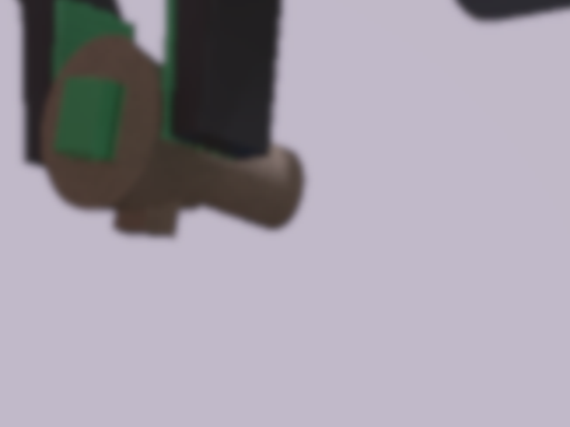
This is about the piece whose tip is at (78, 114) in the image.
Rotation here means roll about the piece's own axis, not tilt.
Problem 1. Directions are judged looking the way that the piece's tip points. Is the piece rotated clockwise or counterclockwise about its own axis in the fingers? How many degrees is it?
Counterclockwise, 9.9 degrees

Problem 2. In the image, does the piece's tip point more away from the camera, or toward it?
Toward

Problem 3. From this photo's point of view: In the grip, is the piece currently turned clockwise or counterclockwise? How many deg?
Clockwise, 9.9 degrees
